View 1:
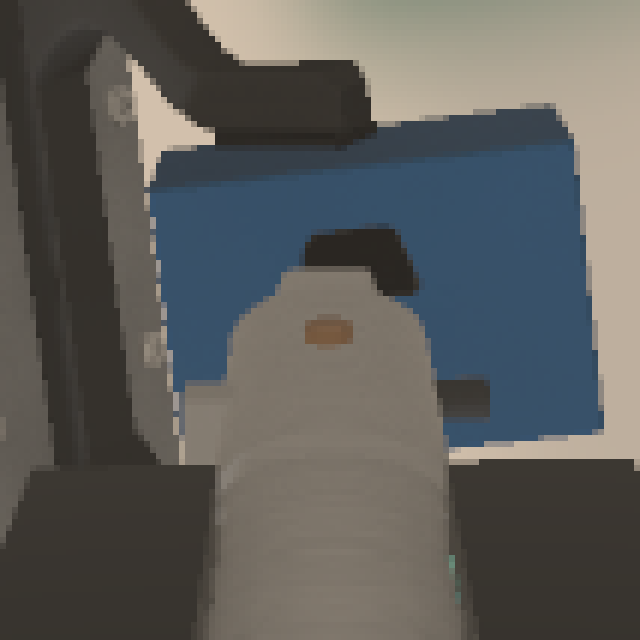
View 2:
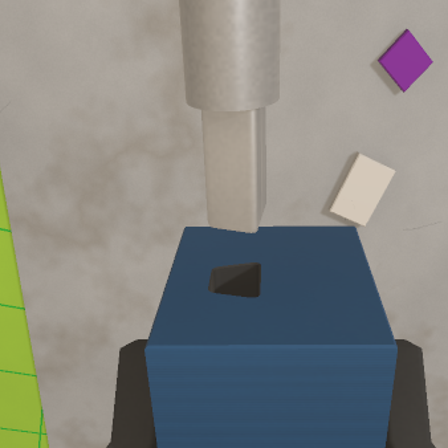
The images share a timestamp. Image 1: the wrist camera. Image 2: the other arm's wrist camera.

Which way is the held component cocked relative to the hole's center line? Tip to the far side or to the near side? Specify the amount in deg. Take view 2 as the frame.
0°
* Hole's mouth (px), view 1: (354, 265)

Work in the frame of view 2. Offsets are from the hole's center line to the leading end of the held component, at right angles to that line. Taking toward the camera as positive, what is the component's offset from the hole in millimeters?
3.2 mm

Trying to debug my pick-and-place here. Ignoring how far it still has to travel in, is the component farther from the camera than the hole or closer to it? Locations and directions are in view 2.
Closer
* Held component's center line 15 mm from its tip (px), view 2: (233, 103)
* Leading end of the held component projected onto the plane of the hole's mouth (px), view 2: (239, 287)
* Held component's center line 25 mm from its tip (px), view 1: (329, 374)
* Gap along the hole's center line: 10.8 mm
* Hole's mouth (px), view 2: (235, 279)
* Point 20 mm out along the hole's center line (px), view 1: (358, 315)

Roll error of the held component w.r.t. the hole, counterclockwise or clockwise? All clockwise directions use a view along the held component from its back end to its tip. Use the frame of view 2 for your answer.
Clockwise

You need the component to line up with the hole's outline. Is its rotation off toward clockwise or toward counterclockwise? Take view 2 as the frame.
It's off toward clockwise.
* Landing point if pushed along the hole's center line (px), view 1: (326, 275)
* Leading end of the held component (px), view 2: (237, 217)
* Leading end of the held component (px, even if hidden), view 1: (327, 302)
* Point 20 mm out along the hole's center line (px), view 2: (230, 144)
